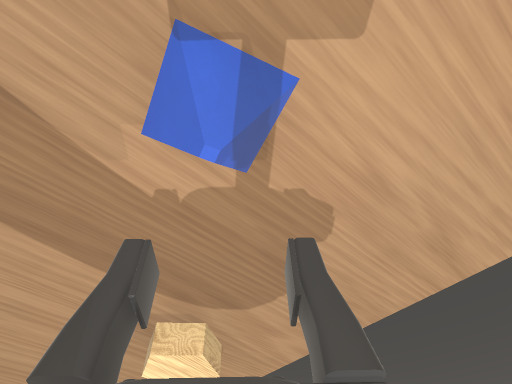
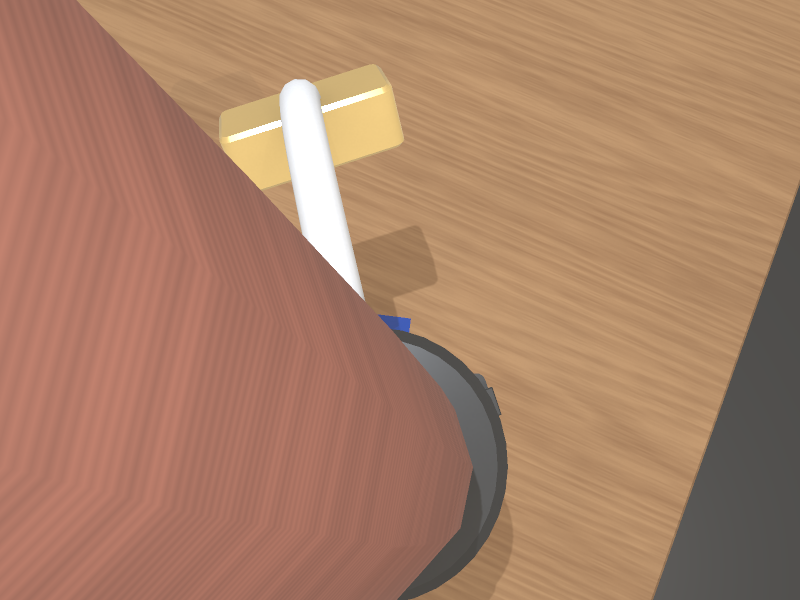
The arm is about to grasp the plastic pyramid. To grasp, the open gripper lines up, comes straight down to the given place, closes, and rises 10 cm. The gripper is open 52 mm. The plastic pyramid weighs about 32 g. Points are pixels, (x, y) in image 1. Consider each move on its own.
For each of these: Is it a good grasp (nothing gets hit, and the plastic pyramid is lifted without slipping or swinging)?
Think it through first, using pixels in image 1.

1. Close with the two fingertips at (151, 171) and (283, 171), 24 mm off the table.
Way in: clear.
The fingers overlap it by 9 mm from their tips.
They meet a corner or a slope.
That's too steep for friction to hold.
Answer: No.

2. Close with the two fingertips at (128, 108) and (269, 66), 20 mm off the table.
Way in: clear.
The fingers overlap it by 12 mm from their tips.
They meet a corner or a slope.
That's too steep for friction to hold.
Answer: No.
